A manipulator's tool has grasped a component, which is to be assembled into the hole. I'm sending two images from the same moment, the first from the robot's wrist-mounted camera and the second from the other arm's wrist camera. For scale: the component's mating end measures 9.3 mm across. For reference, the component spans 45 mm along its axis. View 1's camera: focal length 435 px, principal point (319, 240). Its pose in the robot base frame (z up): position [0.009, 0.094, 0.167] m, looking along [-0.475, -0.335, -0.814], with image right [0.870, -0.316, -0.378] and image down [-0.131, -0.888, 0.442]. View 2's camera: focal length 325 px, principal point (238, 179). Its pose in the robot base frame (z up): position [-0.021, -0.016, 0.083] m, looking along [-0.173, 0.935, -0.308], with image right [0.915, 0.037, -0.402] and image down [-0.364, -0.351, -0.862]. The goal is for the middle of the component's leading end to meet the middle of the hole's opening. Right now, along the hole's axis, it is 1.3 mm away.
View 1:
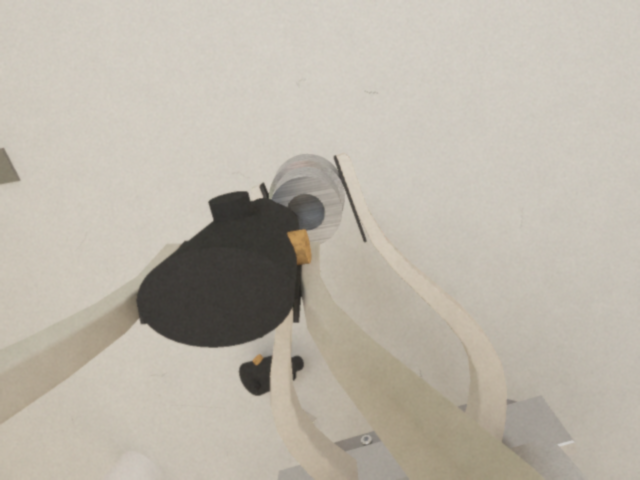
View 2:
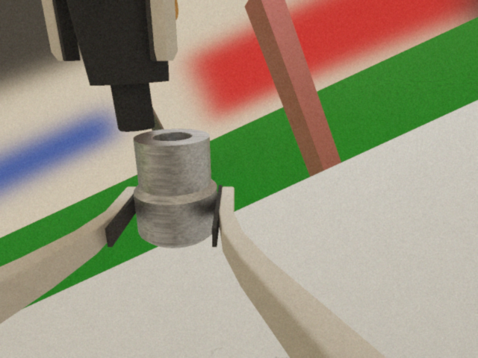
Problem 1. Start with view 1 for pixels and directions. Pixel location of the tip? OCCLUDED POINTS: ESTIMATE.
(264, 215)
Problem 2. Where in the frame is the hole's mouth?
(305, 212)
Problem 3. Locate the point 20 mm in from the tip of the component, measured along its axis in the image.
(248, 243)
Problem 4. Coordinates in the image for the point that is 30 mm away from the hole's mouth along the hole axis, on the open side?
(301, 258)
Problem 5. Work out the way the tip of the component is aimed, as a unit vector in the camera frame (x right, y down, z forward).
[0.06, -0.35, 0.93]
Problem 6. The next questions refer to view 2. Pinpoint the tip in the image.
(137, 128)
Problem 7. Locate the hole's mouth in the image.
(172, 136)
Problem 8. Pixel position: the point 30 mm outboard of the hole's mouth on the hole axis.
(161, 2)
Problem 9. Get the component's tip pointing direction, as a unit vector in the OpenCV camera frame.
[0.06, 0.94, 0.33]
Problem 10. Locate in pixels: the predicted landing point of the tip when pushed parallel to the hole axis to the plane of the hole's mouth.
(137, 133)
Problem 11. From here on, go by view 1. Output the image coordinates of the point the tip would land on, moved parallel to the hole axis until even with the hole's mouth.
(265, 213)
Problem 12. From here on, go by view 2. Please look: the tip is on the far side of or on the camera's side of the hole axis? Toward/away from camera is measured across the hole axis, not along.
far side
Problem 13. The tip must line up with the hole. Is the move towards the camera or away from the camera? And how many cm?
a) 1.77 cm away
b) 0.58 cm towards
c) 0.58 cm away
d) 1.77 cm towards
b
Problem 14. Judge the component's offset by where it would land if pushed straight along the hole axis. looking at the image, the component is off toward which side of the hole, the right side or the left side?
the left side
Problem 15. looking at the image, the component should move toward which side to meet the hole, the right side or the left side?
the right side
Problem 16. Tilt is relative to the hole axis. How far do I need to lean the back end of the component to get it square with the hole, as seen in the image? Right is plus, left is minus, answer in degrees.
2.7°
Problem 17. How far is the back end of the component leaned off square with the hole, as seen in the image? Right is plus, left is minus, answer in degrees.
-2.7°
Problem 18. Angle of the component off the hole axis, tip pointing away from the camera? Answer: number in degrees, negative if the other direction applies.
-2.0
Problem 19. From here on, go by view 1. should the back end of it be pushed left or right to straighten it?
right
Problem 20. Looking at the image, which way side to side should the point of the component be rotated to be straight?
Left
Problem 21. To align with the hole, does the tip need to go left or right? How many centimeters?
0.99 cm right
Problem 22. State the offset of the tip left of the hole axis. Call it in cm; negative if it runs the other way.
0.99
